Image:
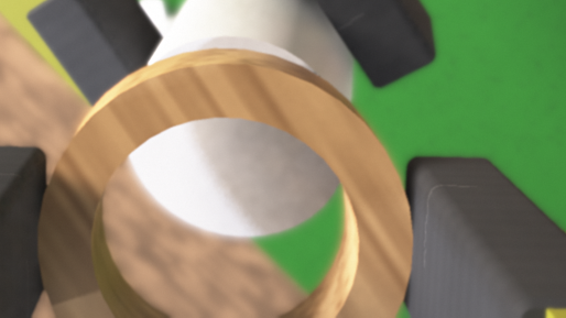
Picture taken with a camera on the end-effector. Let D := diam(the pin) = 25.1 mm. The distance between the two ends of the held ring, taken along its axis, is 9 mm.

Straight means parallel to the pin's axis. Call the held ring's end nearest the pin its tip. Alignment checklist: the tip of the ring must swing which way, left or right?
right
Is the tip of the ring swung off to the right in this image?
No.
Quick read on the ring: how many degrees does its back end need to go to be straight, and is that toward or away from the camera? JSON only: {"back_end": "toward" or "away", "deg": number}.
{"back_end": "away", "deg": 15}
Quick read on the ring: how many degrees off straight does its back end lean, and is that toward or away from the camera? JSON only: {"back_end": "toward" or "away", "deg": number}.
{"back_end": "toward", "deg": 15}
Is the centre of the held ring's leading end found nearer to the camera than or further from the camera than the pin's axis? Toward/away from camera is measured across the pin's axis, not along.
further
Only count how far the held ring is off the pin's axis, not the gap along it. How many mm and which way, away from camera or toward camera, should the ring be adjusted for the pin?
6 mm toward the camera.
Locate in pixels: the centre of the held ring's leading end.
(223,214)
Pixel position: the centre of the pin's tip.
(233,141)
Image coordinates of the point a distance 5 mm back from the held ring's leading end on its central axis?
(224,232)
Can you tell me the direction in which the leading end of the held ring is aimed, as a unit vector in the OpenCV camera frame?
[0.02, -0.14, 0.99]
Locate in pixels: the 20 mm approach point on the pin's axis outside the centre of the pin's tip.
(198,250)
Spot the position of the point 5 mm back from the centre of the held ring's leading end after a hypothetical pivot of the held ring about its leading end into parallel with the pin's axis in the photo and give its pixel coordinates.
(215,242)
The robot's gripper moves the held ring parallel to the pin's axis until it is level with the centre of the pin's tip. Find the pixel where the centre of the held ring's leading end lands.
(232,185)
